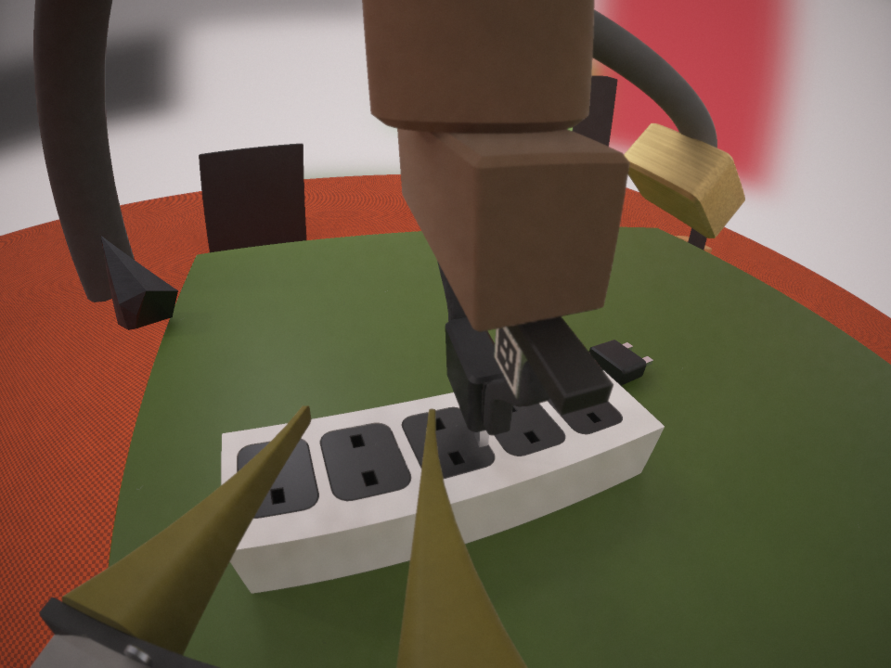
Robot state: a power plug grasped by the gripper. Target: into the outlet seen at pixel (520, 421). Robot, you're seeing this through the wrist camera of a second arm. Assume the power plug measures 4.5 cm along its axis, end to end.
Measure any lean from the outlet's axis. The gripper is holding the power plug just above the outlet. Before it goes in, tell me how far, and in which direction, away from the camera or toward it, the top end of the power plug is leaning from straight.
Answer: 9 degrees, toward the camera
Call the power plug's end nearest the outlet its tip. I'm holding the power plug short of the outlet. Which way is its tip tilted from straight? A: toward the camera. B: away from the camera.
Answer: B
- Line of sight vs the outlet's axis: 49 degrees
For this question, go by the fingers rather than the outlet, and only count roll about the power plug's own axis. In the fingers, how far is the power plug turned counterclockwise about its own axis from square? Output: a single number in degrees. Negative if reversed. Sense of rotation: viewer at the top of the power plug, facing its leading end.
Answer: 0
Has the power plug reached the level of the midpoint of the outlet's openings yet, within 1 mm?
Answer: No
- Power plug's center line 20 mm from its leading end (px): [474, 391]
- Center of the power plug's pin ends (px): [473, 422]
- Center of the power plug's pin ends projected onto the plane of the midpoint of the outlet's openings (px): [472, 433]
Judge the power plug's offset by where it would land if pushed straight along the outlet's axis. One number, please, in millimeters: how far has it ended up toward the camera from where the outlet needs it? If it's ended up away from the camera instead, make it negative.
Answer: +14 mm
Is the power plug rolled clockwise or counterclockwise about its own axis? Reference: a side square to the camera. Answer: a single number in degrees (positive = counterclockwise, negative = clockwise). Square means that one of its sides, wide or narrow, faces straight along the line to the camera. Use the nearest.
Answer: 19
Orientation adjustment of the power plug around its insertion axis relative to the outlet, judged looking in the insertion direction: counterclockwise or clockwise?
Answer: counterclockwise
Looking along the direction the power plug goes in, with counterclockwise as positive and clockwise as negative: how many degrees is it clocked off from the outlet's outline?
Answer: -7°
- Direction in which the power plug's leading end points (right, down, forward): [0.03, 0.78, 0.62]
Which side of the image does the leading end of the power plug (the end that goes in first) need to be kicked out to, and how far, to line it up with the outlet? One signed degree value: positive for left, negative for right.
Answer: 4°
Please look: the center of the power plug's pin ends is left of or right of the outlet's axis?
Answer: Left
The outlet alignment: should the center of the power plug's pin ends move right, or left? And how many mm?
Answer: 21 mm right
